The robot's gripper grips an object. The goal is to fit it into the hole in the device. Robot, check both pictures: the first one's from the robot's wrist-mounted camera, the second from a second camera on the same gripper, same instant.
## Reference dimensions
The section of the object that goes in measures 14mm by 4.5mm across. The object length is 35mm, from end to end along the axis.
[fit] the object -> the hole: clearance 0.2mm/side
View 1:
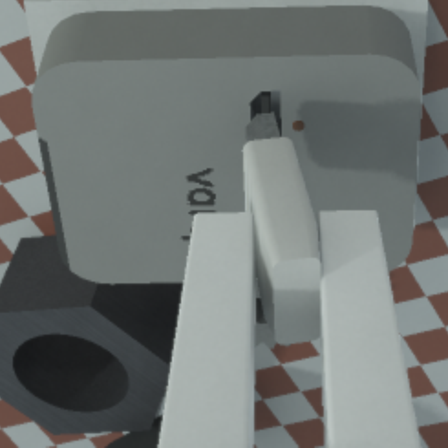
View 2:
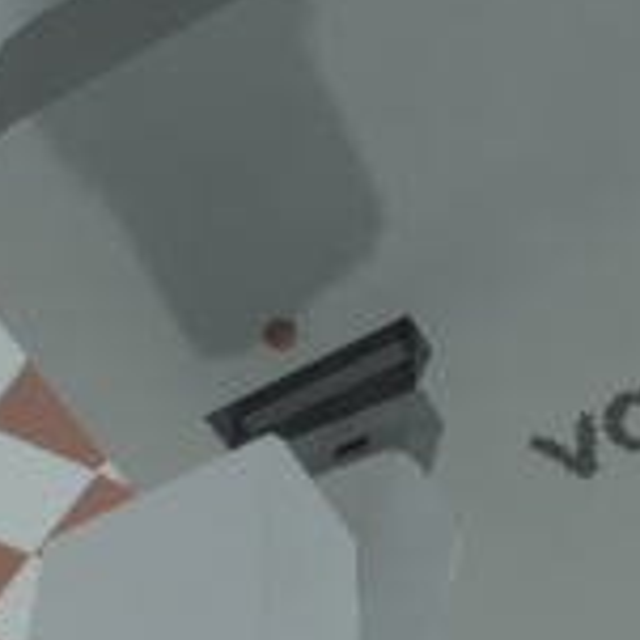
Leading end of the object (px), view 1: [260, 150]
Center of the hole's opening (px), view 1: [266, 125]
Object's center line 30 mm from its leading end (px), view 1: [291, 275]
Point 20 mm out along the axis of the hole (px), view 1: [265, 214]
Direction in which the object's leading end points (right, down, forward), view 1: [-0.16, -0.39, 0.90]
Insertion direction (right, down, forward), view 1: [-0.02, -0.52, 0.85]
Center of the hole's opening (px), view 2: [325, 395]
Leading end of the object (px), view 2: [338, 456]
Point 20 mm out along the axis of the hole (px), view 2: [328, 602]
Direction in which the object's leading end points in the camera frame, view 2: [0.21, -0.54, 0.81]
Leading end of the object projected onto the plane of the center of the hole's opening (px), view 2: [337, 402]
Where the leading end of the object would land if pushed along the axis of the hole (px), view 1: [261, 127]
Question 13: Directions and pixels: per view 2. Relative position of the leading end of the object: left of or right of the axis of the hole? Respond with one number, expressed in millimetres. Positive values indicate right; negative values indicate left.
+0.7
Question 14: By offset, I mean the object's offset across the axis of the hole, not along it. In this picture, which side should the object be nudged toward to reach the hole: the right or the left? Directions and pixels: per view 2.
It should be nudged toward the left.
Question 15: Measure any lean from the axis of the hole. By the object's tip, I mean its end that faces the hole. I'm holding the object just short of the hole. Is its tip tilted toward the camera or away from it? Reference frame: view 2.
Away from the camera.
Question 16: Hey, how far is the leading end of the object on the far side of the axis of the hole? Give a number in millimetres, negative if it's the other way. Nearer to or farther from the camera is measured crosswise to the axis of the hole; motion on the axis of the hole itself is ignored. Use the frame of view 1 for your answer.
+0.4
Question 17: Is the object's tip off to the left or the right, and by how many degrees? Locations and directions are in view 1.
The left, 8°
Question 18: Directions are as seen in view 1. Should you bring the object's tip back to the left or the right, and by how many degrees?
The right, 8°
